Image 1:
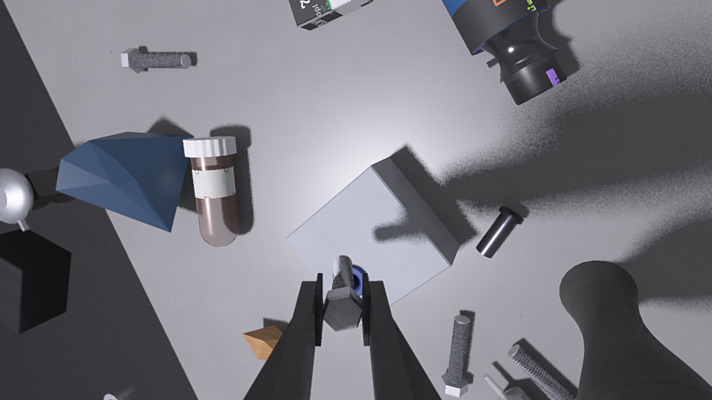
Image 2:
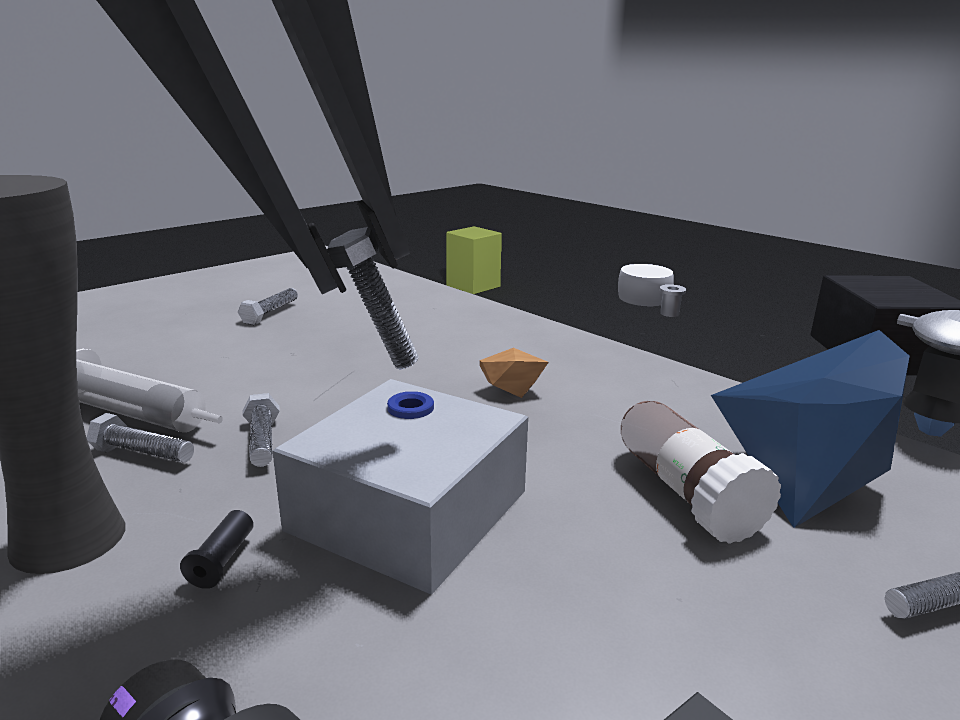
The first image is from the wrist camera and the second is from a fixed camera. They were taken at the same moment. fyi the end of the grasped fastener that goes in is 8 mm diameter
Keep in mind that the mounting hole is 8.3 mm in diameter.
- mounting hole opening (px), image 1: (350, 282)
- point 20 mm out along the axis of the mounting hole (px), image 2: (409, 345)

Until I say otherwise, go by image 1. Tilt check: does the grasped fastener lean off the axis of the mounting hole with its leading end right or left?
left

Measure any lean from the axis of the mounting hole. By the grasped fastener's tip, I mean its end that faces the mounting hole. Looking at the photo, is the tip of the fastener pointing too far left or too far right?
It's pointing too far left.

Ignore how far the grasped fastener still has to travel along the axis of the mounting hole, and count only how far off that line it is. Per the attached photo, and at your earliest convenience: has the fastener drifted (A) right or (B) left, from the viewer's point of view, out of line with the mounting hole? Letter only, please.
A
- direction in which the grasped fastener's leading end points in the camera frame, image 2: [0.34, 0.82, 0.47]
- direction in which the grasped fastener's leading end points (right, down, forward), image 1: [-0.03, -0.25, 0.97]
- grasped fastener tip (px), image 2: (406, 362)
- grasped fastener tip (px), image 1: (342, 263)
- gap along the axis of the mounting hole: 22.6 mm
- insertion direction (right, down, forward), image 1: [0.34, -0.22, 0.91]
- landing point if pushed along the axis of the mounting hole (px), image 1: (361, 246)
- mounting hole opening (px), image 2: (410, 400)
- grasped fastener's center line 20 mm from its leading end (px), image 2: (379, 304)

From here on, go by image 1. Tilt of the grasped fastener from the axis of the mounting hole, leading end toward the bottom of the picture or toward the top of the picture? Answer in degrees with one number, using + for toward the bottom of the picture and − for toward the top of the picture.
-1
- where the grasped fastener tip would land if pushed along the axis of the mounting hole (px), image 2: (408, 429)

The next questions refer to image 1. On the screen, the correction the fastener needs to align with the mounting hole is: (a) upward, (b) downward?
(b) downward
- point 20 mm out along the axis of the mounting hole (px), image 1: (334, 300)

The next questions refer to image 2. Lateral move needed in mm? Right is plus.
0.8 mm
